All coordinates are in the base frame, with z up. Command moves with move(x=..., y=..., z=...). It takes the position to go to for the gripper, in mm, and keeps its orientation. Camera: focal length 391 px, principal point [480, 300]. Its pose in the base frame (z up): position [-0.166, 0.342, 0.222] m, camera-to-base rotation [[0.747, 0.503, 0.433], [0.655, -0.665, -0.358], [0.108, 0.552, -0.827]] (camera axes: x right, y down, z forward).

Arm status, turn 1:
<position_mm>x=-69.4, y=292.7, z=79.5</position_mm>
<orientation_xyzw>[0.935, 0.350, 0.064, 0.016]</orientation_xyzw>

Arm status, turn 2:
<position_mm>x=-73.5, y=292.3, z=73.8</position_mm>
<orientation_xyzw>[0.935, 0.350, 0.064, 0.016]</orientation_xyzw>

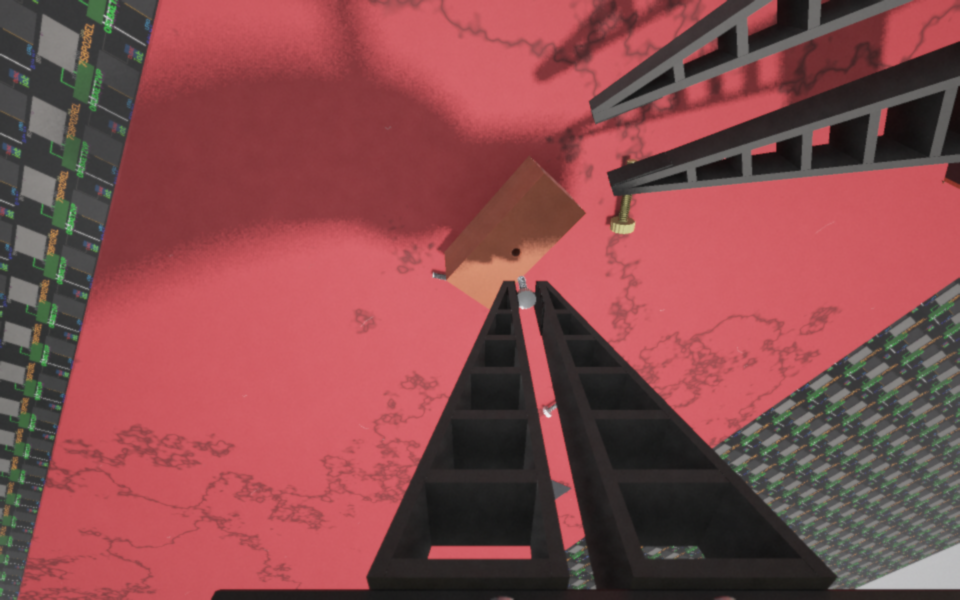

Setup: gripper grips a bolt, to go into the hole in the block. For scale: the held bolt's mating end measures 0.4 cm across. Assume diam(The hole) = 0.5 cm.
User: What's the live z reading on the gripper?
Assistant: 73.8

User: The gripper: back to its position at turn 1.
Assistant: move(x=-69.4, y=292.7, z=79.5)

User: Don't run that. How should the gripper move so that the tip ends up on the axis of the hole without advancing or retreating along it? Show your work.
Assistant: Now at x=-73.5, y=292.3, z=73.8
Move by x=-0.4, y=3.0, z=0.0
x: -73.5 - 0.4 = -73.9
y: 292.3 + 3.0 = 295.3
z: 73.8 + 0.0 = 73.8
Answer: move(x=-73.9, y=295.3, z=73.8)
